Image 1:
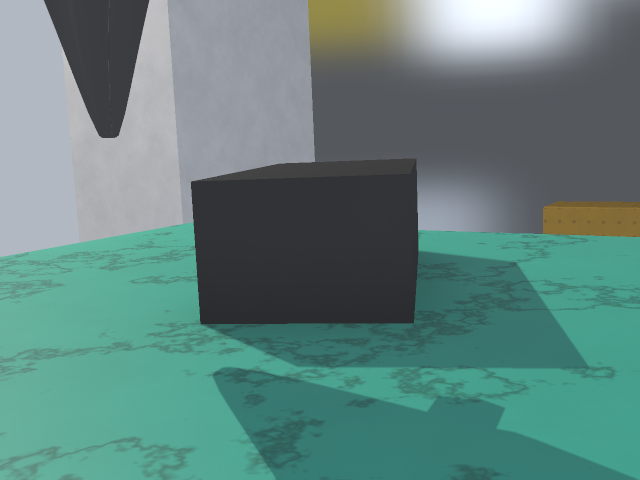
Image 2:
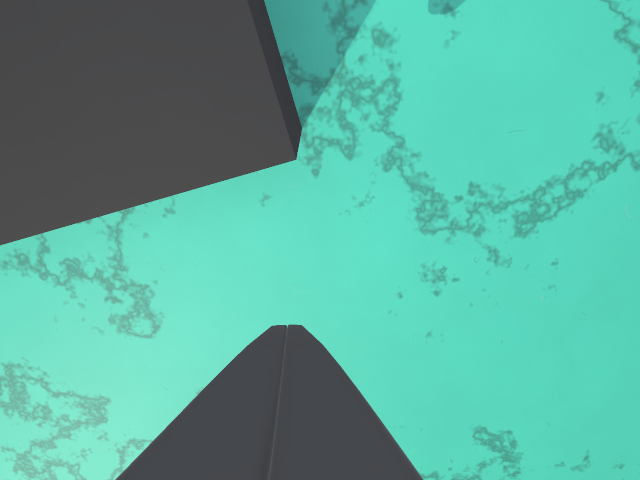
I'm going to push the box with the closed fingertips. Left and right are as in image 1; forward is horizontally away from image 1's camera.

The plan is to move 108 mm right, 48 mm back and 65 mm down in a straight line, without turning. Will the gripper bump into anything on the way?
Yes.
